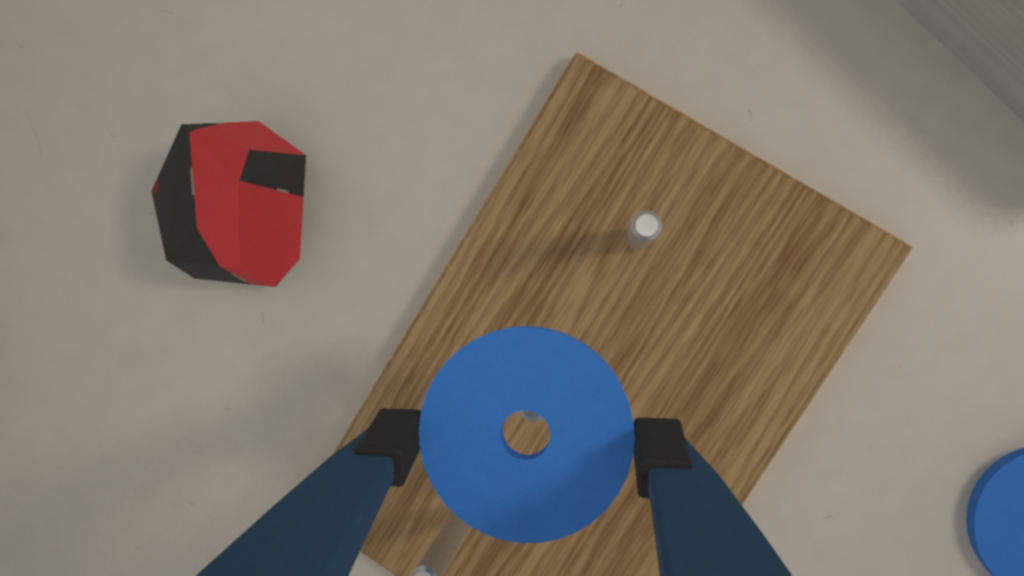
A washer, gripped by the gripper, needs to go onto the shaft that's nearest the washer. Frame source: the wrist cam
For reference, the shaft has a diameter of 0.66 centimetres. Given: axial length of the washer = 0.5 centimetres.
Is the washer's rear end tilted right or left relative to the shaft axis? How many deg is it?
2 deg right
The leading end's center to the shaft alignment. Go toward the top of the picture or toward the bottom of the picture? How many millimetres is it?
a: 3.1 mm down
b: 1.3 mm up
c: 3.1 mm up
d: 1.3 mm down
c
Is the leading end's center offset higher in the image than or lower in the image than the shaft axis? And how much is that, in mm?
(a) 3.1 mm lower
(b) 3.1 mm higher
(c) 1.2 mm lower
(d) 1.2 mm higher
a
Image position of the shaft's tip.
(532, 407)
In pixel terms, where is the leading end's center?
(527, 430)
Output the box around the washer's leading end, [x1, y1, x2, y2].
[425, 326, 632, 534]
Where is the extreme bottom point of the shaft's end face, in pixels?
(532, 418)
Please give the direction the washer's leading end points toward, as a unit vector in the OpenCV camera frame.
[0.10, 0.00, 0.99]
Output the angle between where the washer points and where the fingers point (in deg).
17
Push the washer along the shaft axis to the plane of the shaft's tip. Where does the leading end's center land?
(531, 421)
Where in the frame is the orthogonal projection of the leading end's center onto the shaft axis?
(527, 415)
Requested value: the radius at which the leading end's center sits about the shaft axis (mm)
3.1
